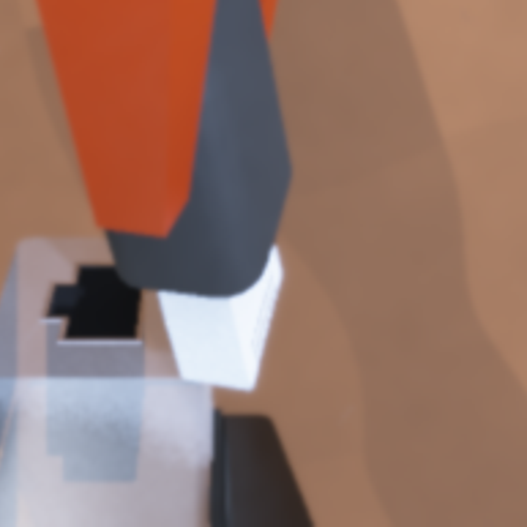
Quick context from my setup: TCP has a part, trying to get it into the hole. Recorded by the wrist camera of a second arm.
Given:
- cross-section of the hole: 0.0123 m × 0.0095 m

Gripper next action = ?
Swing the part's tail end 11 degrees right and 20 degrees away from the camera, pivoting on its tip. Twist it 18 degrees counterclockwise, as seen from its tail end. Shift the part 12.7 mm left and 10.3 mm away from the camera. Then push it straight in.
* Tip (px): x=233, y=325
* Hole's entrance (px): x=106, y=301
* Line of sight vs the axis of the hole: 57 degrees
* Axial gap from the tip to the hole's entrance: 4.0 mm
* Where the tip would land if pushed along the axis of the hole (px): x=233, y=365
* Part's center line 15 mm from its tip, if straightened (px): x=236, y=175
